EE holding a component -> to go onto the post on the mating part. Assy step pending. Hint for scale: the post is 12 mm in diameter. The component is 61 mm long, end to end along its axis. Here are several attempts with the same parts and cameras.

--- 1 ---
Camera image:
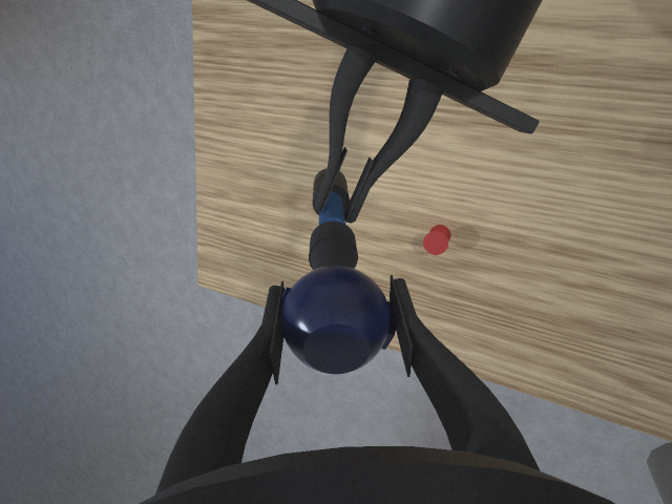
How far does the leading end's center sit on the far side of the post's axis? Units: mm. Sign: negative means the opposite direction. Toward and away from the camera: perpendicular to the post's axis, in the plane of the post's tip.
0.0

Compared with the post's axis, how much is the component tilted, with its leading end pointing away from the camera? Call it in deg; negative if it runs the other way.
-2
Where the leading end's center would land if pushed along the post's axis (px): (332, 229)
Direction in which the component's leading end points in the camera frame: [-0.03, -0.48, 0.87]

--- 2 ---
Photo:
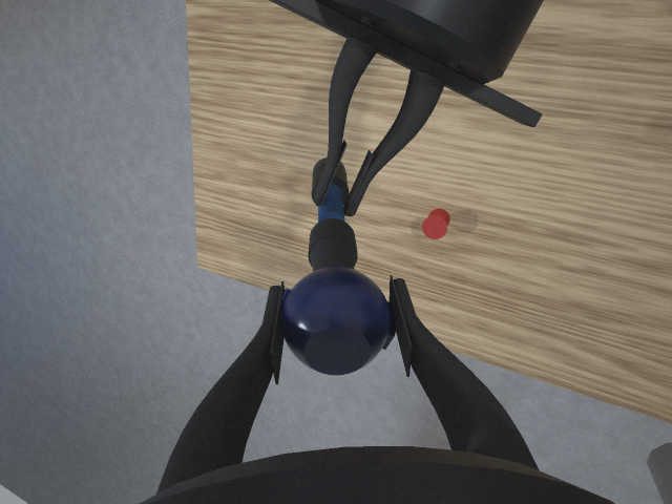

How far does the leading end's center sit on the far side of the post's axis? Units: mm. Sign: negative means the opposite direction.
0.0

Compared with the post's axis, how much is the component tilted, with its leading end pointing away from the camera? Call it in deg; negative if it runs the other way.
0
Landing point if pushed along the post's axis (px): (331, 224)
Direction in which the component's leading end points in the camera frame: [-0.03, -0.51, 0.86]

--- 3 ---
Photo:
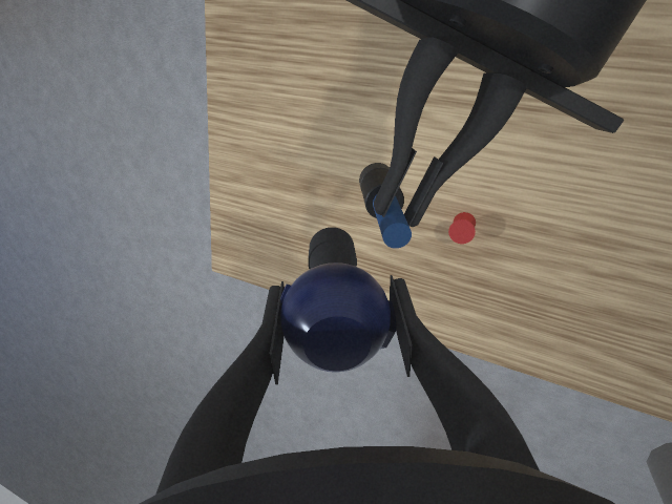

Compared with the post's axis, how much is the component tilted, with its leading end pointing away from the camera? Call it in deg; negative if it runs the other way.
6
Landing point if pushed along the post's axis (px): (331, 245)
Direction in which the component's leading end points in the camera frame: [-0.04, -0.41, 0.91]

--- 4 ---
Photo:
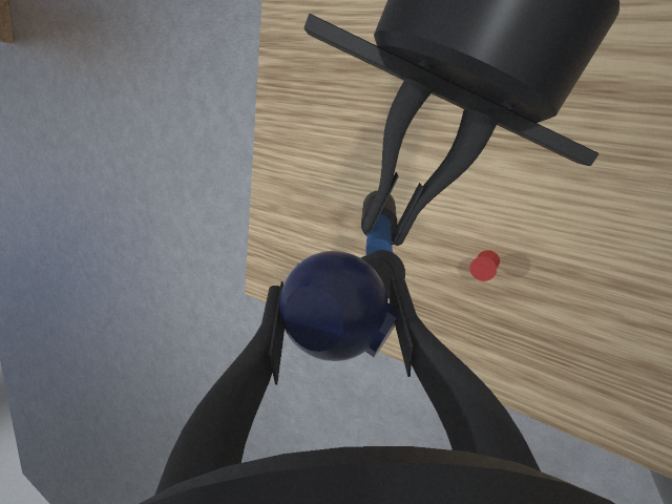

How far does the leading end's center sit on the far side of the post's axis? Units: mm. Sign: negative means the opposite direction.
1.7

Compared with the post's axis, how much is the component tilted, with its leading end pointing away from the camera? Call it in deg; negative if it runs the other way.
16
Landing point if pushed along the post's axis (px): (382, 254)
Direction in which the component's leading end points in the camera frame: [0.41, -0.15, 0.90]

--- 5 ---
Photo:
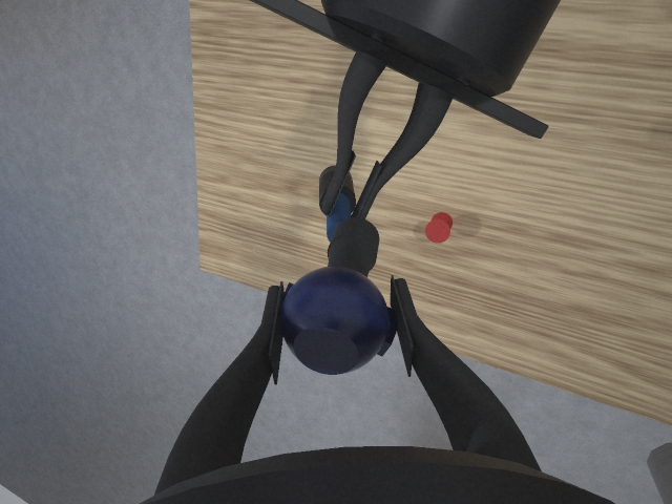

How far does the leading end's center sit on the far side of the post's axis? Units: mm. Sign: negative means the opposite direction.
-4.5
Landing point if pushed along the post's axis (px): (354, 223)
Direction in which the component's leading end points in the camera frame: [0.17, -0.52, 0.84]

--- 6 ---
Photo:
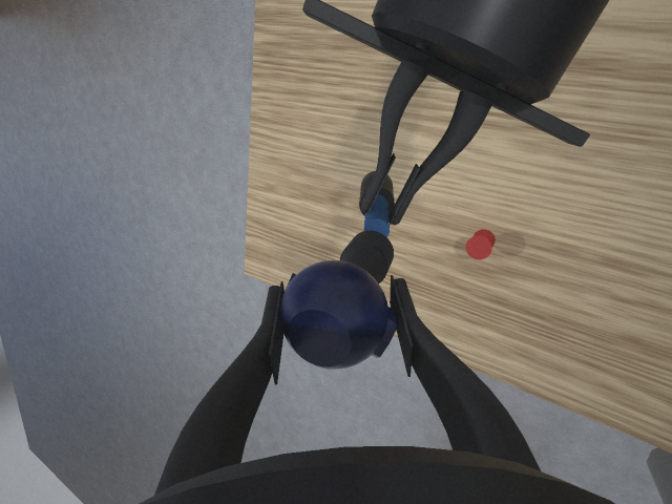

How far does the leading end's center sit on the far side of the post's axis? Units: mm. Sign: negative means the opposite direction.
-1.5

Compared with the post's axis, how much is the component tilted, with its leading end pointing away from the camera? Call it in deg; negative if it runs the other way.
5
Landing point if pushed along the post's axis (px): (372, 227)
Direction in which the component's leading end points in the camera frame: [0.30, -0.37, 0.88]

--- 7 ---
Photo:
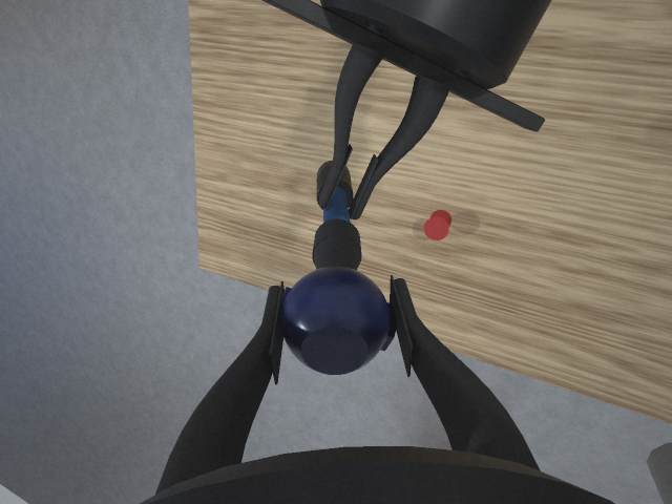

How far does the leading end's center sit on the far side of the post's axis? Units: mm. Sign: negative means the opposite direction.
-1.9

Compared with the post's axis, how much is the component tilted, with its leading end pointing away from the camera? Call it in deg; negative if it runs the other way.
1
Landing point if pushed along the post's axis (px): (336, 224)
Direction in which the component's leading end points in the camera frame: [0.01, -0.51, 0.86]

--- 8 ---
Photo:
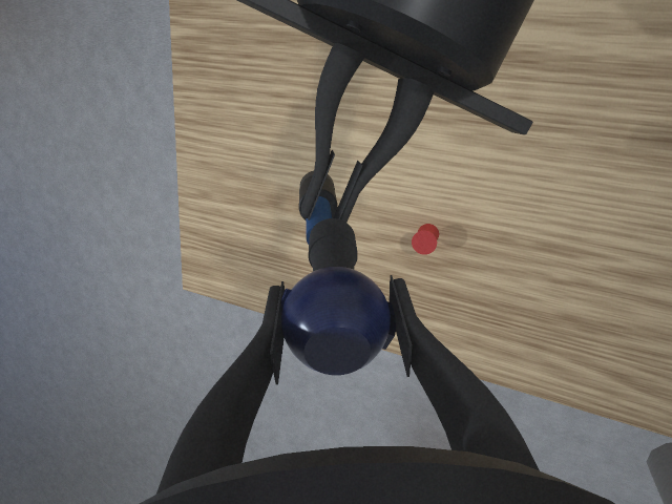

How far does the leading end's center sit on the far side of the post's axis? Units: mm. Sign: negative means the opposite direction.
-0.6

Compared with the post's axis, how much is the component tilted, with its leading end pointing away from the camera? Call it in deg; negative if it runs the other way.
-3
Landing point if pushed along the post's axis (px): (331, 235)
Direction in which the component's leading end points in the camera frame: [-0.03, -0.51, 0.86]
